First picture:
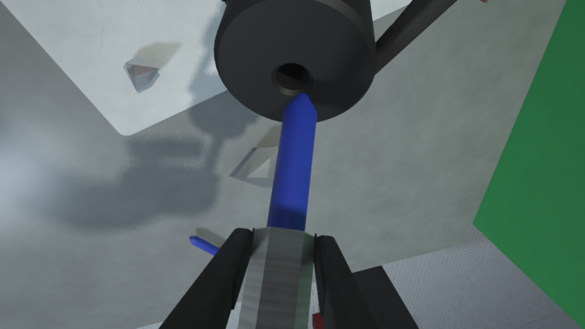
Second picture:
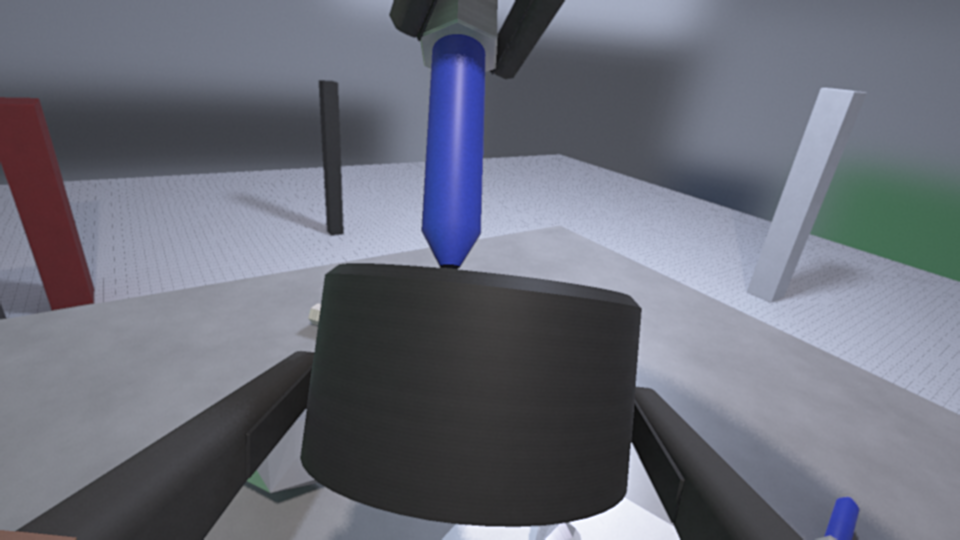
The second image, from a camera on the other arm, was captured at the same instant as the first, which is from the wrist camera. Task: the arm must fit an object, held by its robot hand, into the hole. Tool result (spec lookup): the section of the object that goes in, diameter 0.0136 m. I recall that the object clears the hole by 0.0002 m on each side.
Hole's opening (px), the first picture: (292, 80)
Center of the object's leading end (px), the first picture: (302, 96)
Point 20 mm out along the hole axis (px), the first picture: (288, 117)
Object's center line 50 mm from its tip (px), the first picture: (287, 215)
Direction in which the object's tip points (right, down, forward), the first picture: [0.11, -0.93, 0.35]
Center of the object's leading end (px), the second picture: (449, 266)
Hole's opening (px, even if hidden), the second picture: (479, 284)
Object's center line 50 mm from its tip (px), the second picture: (458, 74)
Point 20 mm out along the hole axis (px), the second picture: (489, 194)
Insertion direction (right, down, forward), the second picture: [-0.11, 0.99, -0.08]
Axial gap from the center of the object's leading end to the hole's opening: 3.2 mm
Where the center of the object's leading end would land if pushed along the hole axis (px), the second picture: (448, 281)
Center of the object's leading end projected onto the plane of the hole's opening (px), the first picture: (303, 91)
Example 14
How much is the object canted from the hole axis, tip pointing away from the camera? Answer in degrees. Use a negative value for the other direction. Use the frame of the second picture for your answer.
-11
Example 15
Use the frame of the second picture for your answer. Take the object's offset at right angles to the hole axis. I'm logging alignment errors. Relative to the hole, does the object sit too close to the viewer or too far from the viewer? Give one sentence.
It sits too far from the viewer.
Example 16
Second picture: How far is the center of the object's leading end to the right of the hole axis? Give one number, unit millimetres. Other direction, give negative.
-6.9
